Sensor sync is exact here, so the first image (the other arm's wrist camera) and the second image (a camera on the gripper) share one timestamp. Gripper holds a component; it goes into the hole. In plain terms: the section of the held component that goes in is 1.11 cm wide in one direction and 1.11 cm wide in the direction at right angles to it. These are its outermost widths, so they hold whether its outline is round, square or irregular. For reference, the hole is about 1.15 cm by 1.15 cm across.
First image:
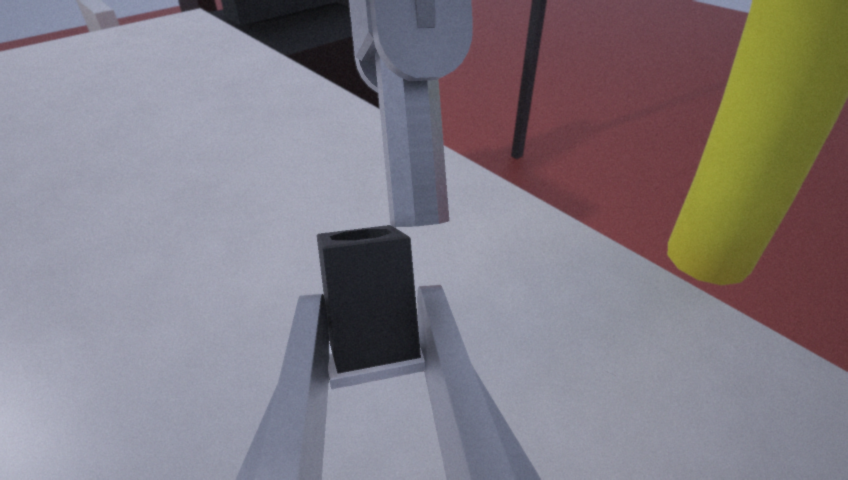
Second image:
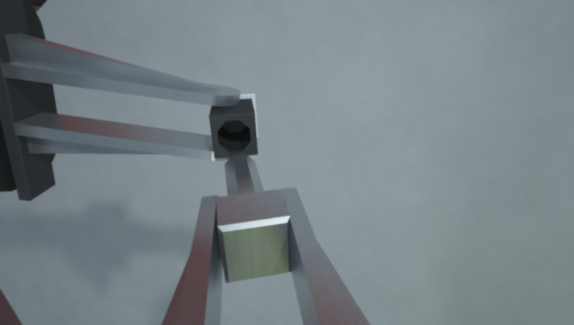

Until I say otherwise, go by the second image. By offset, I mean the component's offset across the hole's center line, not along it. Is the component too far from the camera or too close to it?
Too far from the camera, by 12.1 mm.

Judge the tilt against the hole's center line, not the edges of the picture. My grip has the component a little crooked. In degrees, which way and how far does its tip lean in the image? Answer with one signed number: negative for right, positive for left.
4°

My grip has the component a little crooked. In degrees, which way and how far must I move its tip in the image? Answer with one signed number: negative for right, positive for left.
-4°

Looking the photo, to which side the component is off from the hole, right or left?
Right

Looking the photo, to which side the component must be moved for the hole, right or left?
Left
